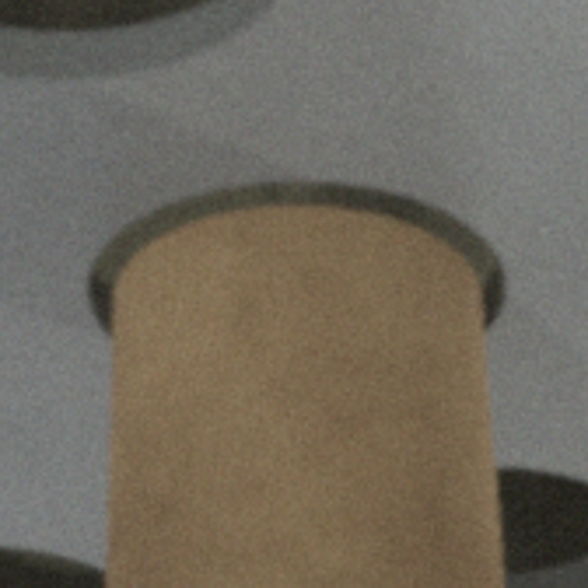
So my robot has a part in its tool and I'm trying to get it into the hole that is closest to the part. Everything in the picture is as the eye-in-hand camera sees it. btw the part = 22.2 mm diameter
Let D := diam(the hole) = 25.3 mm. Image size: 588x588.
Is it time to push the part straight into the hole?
Yes. It's lined up and straight, so guide it straight in.
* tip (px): [296, 303]
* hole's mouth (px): [295, 294]
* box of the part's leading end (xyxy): [113, 205, 479, 390]
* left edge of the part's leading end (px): [114, 305]
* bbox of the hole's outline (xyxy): [87, 181, 504, 393]
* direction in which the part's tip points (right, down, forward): [0.02, -0.74, 0.67]
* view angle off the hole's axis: 60 degrees
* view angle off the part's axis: 61 degrees

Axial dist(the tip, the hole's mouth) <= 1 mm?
yes
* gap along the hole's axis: 0.2 mm
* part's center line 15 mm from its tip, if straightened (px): [302, 540]
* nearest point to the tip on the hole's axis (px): [296, 296]
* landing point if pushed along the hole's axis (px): [296, 301]
